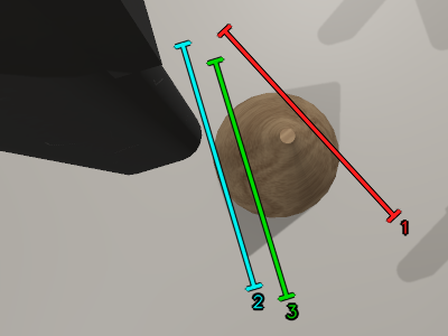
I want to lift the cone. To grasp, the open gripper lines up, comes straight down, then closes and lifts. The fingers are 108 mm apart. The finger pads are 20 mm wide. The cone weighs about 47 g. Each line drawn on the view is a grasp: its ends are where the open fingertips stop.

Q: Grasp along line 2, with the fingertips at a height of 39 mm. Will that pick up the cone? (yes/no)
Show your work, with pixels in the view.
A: Open fingertips: (182, 44) and (254, 287)
Way in: clear.
Between the pads: nothing. They close 5 mm to the side of it.
Answer: no
